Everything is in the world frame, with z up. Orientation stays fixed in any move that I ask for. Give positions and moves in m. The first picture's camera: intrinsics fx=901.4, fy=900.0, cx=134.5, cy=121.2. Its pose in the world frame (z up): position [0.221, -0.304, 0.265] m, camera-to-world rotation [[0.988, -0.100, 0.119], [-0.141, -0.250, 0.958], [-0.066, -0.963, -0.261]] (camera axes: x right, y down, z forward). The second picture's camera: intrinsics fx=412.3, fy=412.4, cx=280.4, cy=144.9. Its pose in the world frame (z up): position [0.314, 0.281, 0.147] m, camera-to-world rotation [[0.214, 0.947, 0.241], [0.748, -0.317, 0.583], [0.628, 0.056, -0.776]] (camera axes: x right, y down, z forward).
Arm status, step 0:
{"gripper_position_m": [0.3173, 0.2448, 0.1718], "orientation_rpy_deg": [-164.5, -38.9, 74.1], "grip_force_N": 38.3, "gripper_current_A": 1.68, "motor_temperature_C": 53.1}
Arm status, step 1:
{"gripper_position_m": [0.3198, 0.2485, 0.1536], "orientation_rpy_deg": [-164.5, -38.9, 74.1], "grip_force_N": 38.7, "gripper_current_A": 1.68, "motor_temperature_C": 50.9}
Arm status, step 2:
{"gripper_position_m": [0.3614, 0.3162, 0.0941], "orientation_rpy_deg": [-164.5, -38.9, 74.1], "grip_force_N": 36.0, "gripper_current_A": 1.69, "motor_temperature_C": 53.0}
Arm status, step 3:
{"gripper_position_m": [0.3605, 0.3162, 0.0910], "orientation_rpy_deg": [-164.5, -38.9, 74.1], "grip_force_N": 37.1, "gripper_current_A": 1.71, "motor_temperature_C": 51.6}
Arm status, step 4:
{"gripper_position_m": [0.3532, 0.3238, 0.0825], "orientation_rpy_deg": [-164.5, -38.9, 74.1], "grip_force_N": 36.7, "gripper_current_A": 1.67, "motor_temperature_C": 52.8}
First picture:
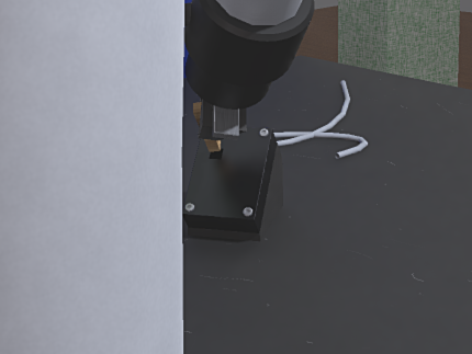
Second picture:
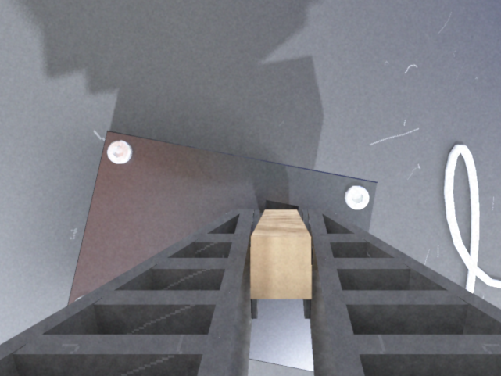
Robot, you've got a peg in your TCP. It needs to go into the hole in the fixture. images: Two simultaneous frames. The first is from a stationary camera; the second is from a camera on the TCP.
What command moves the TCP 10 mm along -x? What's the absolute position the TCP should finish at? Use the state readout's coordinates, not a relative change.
[0.3432, 0.3238, 0.0825]

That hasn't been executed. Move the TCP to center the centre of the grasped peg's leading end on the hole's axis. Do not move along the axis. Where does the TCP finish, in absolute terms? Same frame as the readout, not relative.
[0.3523, 0.3238, 0.0821]

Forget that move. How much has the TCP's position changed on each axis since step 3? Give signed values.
[-0.0073, 0.0076, -0.0085]

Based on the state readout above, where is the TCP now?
[0.3532, 0.3238, 0.0825]
